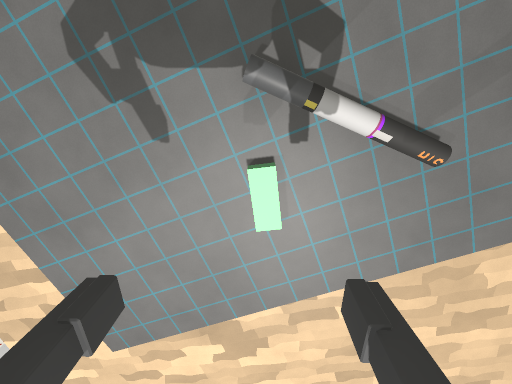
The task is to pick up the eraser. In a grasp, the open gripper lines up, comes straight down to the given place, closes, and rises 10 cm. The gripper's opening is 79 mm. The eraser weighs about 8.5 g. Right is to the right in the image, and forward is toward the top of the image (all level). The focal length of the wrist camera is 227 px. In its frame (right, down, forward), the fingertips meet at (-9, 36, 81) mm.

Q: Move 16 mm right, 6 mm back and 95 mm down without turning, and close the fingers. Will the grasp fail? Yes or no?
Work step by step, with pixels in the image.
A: Open fingertips: (215, 202) and (320, 203)
Their height above the table: 5 mm
Way in: clear.
The fingers overlap it by 5 mm from their tips.
Width at the pads: 21 mm
Once gripped, the pads press on it head-on.
Weight: about 8.5 g
Center of mass: (265, 197), 4 mm horizontally from the middle of where it's gripped
The pads can hold that.
Answer: No

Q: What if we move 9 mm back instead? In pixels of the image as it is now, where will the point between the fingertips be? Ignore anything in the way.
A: (232, 312)

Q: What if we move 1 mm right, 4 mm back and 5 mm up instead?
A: (231, 314)

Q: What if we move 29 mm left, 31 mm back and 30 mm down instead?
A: (186, 294)

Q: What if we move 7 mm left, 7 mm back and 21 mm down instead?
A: (221, 268)

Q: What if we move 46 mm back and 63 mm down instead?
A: (245, 274)

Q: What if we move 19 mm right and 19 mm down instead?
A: (281, 259)

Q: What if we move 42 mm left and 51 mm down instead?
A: (169, 223)
